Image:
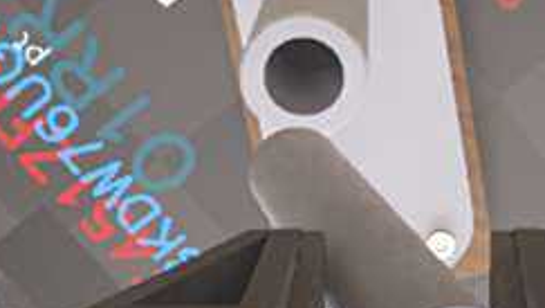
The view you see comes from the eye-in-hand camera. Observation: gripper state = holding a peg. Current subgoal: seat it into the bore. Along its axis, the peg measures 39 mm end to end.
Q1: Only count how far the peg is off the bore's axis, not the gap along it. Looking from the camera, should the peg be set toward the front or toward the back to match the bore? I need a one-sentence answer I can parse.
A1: It should be set toward the front.

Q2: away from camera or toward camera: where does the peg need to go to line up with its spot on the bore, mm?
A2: toward camera, 2.3 mm

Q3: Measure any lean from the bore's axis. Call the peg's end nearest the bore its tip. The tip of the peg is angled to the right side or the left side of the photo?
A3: It is angled to the left side.

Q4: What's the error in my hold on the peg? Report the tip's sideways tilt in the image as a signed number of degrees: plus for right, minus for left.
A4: -17°

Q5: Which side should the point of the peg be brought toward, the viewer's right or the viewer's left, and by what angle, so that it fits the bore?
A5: The viewer's right, 17°

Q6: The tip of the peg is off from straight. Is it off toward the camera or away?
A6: away

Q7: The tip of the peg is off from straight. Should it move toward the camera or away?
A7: toward

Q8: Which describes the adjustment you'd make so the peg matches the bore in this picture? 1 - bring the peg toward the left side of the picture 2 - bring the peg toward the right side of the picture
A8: 1
